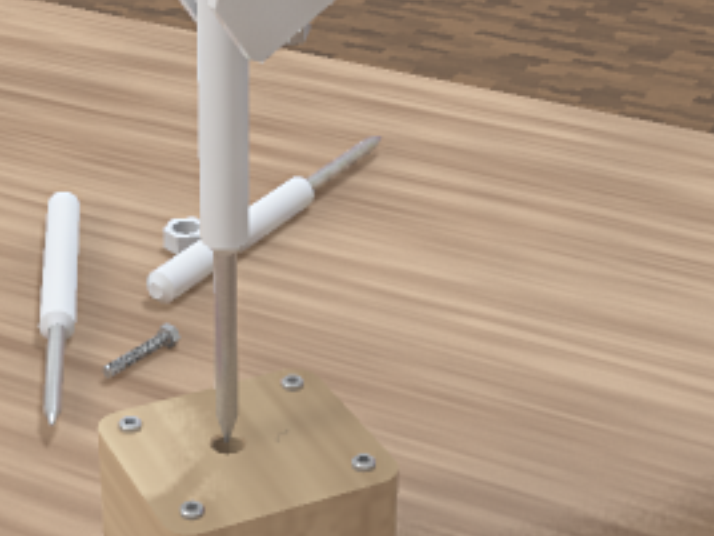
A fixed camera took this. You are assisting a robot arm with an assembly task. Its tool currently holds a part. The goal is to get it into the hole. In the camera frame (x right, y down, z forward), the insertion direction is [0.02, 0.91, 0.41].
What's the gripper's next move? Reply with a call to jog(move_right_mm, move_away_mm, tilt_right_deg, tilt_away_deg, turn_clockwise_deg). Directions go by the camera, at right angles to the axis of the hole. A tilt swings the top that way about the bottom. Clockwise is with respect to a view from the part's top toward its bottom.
jog(0.1, -0.1, 0, 0, 0)
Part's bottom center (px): [227, 442]
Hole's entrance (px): [227, 443]
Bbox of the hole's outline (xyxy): [212, 434, 243, 452]
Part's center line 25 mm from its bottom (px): [225, 314]
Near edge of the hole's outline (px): [228, 452]
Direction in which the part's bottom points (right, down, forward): [0.02, 0.91, 0.41]
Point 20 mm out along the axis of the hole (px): [226, 341]
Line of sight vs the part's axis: 56°
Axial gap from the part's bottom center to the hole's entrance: 0.2 mm
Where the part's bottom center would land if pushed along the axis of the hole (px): [227, 442]
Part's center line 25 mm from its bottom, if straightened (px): [224, 314]
